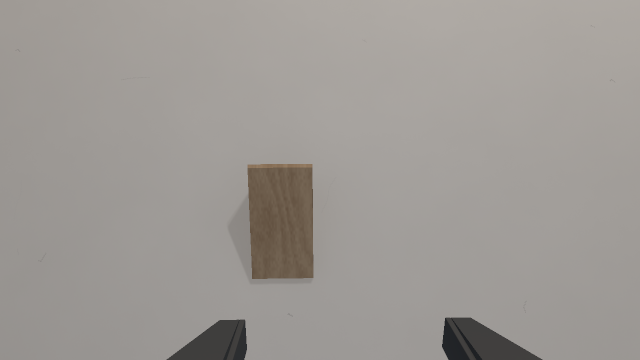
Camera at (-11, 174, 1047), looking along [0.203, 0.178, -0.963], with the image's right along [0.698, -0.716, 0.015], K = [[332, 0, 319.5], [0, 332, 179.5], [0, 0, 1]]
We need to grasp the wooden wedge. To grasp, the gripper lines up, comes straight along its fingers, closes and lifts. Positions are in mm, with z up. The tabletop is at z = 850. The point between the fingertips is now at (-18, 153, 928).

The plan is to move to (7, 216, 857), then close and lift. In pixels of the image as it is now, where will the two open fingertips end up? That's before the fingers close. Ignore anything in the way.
(229, 198) and (340, 197)

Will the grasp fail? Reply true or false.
false
